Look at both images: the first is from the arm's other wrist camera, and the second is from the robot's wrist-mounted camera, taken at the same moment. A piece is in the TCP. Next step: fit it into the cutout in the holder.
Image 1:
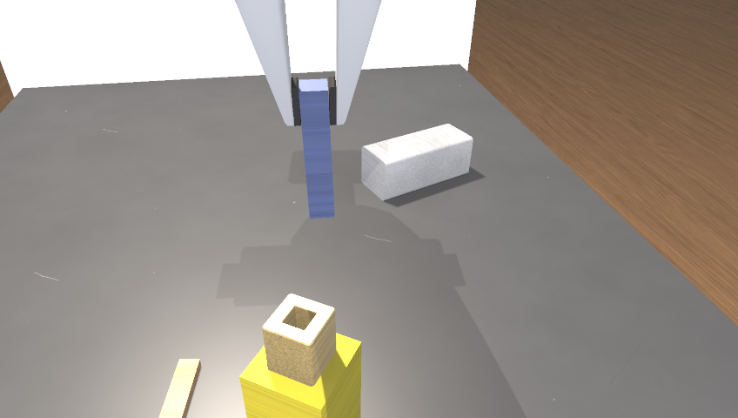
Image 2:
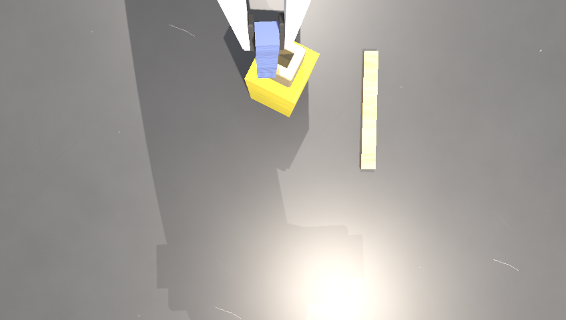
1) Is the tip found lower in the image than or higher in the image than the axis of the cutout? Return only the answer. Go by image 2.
Lower
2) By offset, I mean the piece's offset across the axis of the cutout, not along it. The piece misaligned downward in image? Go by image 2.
Yes
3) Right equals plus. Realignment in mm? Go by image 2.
8.4 mm
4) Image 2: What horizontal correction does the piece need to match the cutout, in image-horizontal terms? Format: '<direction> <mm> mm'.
right 8.4 mm
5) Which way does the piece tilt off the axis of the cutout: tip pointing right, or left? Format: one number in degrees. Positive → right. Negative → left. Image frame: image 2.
-1.3
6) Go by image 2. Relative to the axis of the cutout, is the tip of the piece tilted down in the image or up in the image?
Down
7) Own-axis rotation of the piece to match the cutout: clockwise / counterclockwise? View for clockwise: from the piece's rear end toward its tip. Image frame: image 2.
Clockwise
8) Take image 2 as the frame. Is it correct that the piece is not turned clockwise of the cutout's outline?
Yes
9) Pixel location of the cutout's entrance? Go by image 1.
(299,317)
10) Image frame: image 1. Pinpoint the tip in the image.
(321,210)
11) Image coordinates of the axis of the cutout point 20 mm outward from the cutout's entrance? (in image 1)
(295,272)
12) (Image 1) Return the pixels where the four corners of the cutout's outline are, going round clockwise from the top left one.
(294,305), (316,312), (304,329), (281,321)
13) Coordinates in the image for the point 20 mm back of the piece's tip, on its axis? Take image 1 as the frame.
(318,157)
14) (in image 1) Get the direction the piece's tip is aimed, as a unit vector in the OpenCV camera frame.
[0.00, 0.80, 0.60]
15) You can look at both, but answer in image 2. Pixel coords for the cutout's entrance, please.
(283,57)
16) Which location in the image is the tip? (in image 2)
(266,69)
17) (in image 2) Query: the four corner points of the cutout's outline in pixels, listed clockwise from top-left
(279,46), (294,53), (286,68), (272,60)
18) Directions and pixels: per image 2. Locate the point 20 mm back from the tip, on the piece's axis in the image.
(266,55)
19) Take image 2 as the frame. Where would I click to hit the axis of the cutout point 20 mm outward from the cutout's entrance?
(284,46)
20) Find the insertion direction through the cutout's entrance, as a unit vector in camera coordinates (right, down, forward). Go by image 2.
[-0.03, 0.00, 1.00]
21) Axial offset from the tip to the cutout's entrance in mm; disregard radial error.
34.4 mm
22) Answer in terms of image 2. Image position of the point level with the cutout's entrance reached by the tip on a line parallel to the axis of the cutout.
(267,83)
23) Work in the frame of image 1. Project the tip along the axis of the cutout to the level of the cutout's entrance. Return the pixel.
(325,288)
